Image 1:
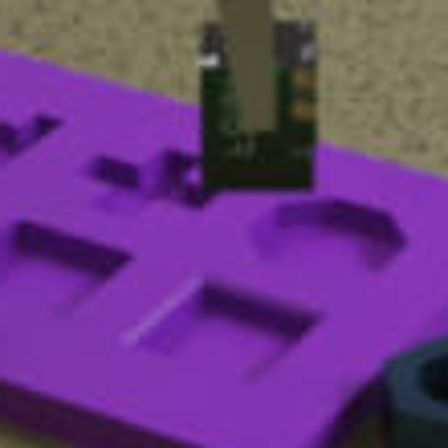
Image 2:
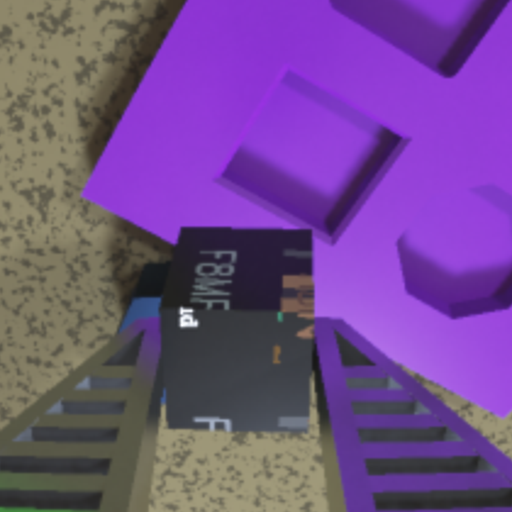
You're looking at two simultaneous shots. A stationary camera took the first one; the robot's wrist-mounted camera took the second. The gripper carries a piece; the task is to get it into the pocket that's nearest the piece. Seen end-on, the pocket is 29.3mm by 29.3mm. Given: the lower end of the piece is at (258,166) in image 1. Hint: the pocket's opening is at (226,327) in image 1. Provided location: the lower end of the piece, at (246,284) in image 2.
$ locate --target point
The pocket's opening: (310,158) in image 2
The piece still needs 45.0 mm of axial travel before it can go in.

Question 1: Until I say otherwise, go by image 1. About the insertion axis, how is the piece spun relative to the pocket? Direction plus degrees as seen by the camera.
CCW 30.1°
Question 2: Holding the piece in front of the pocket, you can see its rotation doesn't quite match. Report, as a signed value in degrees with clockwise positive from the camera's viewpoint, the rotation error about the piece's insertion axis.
-30.1 degrees
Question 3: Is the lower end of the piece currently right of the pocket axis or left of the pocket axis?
Right
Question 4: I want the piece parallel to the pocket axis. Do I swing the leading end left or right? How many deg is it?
Left, 1.6 degrees
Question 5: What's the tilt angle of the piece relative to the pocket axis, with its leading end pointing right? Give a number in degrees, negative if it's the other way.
1.6
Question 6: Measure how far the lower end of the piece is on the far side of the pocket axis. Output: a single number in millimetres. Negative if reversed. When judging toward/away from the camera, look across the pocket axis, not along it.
-11.1
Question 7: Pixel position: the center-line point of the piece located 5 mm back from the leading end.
(258,144)
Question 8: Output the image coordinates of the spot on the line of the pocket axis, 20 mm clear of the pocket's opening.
(228,245)
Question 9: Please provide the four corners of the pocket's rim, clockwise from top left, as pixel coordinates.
(129,339), (201,277), (320,315), (252,380)
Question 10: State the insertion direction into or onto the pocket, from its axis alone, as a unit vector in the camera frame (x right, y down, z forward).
[-0.07, 0.89, 0.45]
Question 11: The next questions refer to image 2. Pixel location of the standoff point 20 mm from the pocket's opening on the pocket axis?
(310,198)
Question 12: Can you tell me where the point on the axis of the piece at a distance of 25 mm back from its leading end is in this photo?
(237,366)
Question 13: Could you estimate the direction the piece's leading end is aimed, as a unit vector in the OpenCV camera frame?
[0.06, -0.53, 0.85]
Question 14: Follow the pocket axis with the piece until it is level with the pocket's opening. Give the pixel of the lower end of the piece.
(259,179)
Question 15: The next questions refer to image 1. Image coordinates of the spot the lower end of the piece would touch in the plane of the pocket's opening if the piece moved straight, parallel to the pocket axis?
(251,356)
